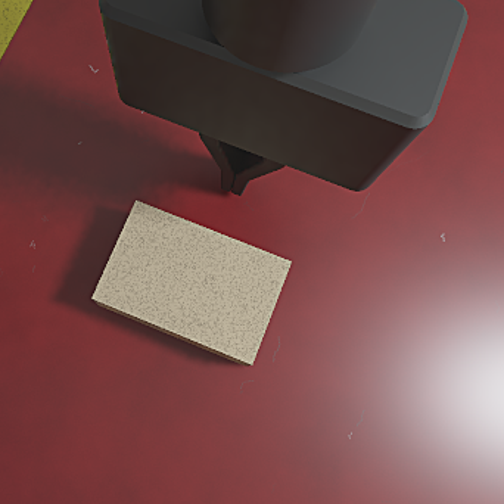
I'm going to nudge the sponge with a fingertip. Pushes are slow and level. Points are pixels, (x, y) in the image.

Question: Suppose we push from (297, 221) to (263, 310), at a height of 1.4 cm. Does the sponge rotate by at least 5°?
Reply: Yes.
